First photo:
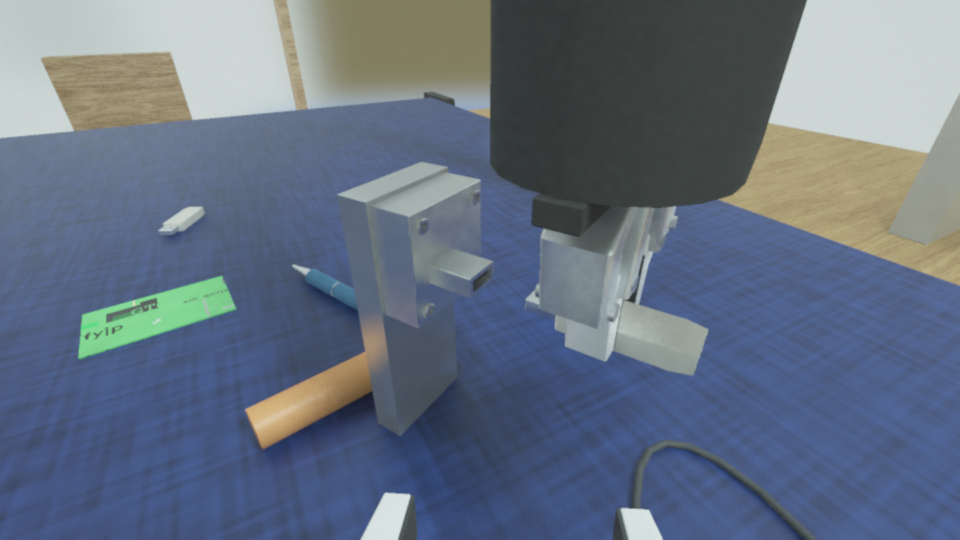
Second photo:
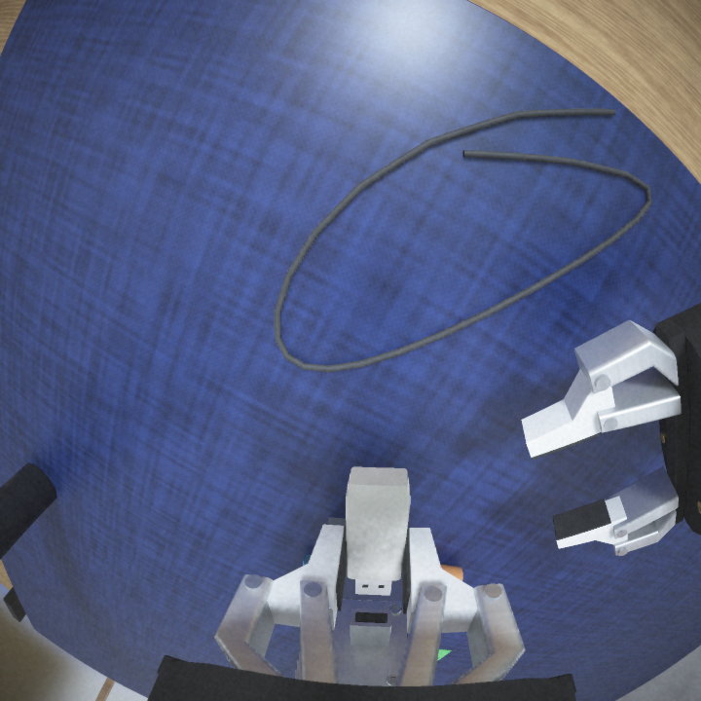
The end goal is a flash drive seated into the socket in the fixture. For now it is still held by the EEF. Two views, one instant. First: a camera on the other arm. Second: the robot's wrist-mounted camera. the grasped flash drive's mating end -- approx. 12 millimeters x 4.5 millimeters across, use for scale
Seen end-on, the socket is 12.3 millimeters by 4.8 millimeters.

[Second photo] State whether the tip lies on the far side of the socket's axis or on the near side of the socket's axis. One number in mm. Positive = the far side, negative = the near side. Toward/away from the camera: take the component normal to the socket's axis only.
0.0
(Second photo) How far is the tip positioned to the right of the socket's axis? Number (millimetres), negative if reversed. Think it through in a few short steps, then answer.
Tip at (373, 590), socket at (371, 617)
Gap along the axis ≈ 20.7 mm
Pushed straight in, it lands at (371, 617)
Its miss has a component of 0.1 px right
Scale that way ≈ 2.63 px/mm
Offset = 0.1 / 2.63 = 0.0 mm
So: 0.0
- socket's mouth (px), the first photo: (482, 279)
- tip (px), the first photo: (533, 296)
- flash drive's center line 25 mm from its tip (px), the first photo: (604, 319)
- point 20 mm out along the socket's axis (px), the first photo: (531, 295)
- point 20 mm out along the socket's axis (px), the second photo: (372, 591)
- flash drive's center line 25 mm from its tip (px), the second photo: (375, 546)
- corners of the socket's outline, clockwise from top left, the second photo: (355, 611), (387, 613), (387, 623), (354, 621)
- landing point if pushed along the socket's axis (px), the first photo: (482, 279)
